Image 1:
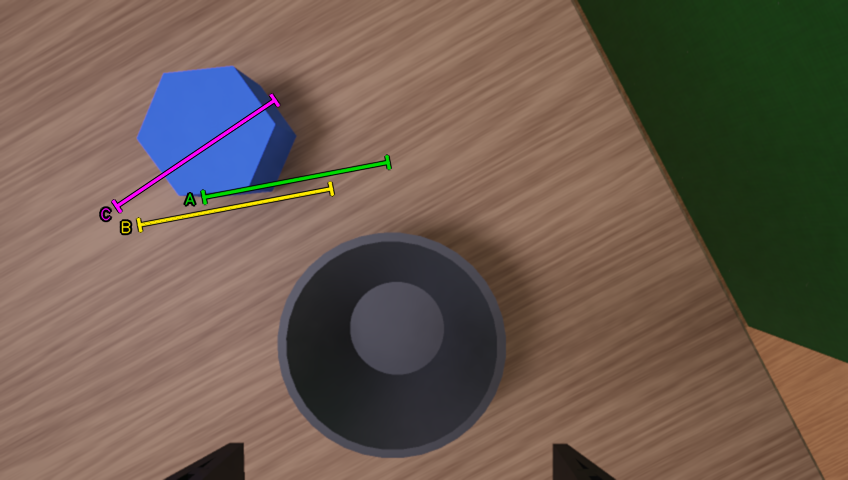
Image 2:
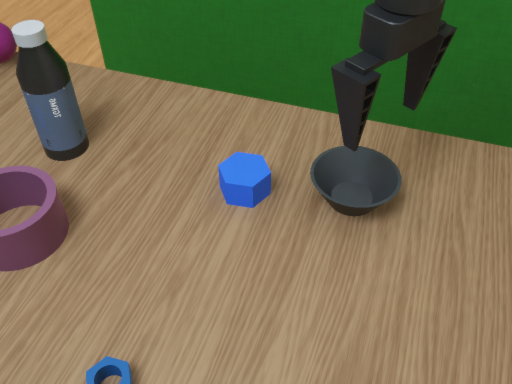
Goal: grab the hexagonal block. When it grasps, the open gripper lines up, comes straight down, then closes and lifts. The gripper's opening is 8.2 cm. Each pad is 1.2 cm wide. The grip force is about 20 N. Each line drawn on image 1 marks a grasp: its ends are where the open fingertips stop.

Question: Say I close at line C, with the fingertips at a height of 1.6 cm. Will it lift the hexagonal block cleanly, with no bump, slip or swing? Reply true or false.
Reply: true

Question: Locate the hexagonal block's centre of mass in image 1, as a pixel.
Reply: (222, 137)
